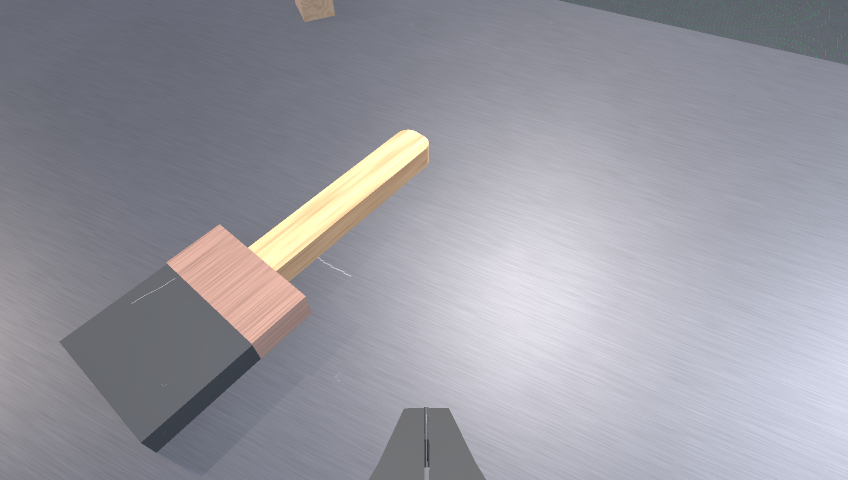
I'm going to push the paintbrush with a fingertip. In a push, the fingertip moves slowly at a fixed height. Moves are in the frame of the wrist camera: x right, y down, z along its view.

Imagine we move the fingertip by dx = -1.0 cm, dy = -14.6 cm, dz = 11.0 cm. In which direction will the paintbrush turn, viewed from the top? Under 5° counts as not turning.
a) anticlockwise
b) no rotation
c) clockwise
a

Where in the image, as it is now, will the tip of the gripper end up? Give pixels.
[407, 87]

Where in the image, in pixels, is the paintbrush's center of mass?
[254, 275]

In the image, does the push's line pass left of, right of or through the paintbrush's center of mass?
Right of it
